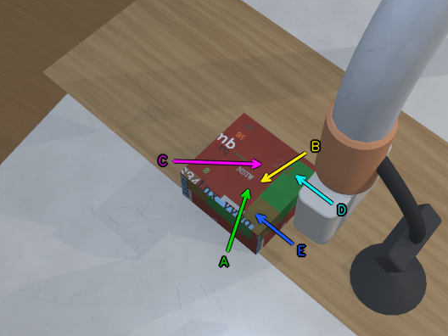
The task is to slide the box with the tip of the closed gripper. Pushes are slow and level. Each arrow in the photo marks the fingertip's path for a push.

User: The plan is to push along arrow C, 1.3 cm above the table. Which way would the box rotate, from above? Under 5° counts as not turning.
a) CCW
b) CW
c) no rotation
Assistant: b
